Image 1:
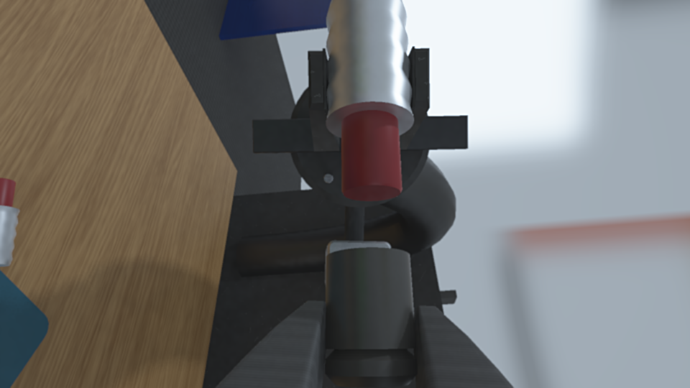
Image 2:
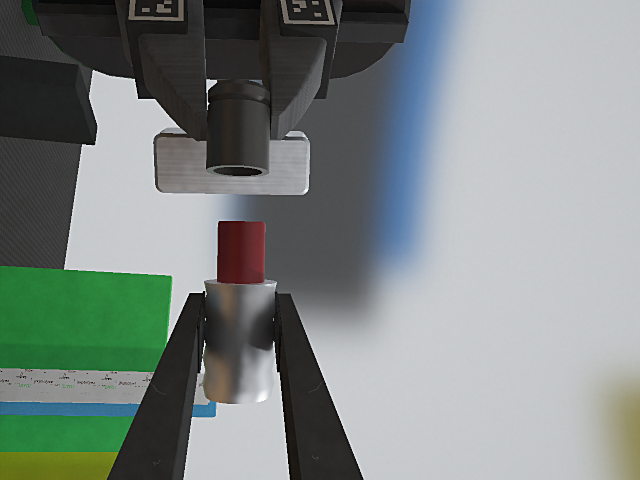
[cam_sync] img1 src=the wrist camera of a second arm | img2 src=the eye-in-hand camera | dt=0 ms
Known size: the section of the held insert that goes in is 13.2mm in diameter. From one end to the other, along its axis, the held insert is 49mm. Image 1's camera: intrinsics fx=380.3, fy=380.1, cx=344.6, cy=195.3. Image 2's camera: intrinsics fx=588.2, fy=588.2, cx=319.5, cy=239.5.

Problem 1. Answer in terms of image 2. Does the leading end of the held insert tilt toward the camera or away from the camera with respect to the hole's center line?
toward

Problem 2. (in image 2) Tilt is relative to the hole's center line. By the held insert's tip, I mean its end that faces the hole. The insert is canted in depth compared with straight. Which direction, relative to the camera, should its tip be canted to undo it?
Away from the camera

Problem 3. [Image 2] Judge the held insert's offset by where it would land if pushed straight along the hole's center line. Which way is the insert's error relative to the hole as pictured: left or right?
Right

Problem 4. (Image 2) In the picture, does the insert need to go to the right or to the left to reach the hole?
It needs to go to the left.

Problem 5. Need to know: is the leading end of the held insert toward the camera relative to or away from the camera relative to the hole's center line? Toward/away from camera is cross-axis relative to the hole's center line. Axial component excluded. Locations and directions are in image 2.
away

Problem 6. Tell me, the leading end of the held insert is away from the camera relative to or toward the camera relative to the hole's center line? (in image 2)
away
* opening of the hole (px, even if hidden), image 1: x=367, y=257
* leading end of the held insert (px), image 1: x=371, y=193
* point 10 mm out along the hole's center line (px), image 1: x=366, y=212
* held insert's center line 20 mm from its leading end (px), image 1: x=369, y=111
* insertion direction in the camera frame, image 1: [0.01, 0.93, -0.36]
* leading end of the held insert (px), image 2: x=241, y=221
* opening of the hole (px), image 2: x=237, y=171
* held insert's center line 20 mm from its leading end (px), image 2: x=240, y=292
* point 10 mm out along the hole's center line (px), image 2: x=237, y=207
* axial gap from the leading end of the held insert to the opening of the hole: 13.8 mm
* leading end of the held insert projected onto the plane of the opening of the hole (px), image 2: x=242, y=172
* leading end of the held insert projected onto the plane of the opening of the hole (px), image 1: x=374, y=255
